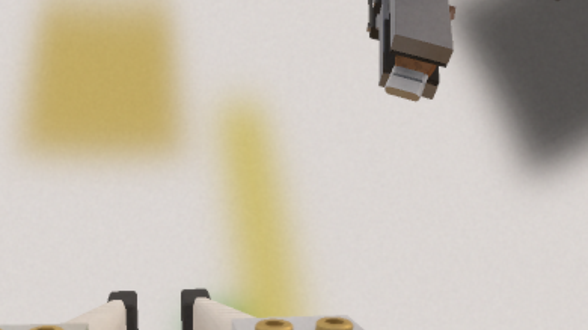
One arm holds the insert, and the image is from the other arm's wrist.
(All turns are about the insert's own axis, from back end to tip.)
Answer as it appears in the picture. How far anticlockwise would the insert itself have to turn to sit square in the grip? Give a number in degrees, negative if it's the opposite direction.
-11
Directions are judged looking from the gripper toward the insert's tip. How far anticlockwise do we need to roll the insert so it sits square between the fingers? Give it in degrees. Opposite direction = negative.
11
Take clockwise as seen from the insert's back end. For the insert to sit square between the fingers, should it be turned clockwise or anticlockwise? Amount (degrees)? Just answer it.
Anticlockwise, 11 deg
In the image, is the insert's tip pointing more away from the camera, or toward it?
Toward
